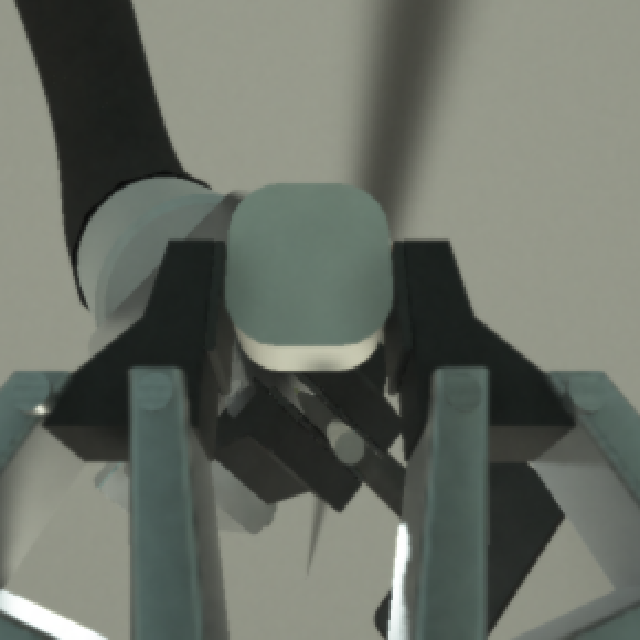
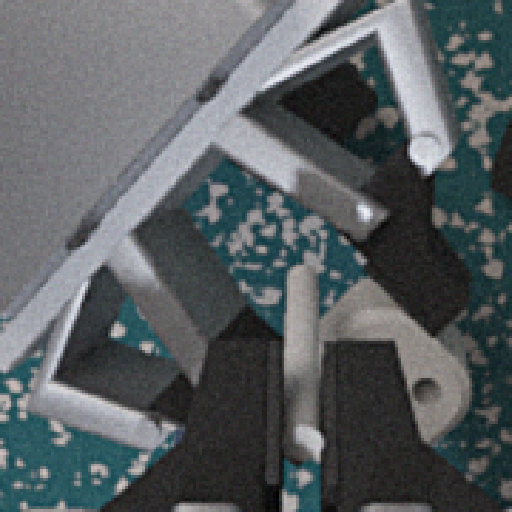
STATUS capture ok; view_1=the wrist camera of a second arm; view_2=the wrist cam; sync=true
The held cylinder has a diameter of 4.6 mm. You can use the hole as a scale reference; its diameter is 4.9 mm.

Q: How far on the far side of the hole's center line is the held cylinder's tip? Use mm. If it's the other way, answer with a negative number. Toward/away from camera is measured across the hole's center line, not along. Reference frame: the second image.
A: -17.2

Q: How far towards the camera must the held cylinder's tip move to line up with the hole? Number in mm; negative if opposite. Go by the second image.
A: -17.2

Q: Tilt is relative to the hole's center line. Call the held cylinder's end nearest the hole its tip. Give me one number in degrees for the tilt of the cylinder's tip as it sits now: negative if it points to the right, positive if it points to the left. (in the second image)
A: +8°

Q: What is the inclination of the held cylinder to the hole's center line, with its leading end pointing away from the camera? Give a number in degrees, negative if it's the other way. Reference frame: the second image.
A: -6

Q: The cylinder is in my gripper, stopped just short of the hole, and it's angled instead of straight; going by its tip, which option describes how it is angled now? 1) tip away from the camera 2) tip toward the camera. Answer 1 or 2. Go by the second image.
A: 2
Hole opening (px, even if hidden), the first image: (339, 270)
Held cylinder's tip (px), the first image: (349, 447)
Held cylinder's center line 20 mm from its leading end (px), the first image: (342, 438)
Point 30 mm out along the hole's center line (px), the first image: (334, 317)
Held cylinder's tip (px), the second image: (302, 277)
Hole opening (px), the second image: (426, 391)
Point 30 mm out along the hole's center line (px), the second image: (430, 497)
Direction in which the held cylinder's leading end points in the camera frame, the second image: [-0.01, -0.32, 0.95]
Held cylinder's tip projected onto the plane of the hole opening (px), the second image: (304, 272)
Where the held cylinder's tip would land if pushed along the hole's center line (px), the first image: (350, 445)
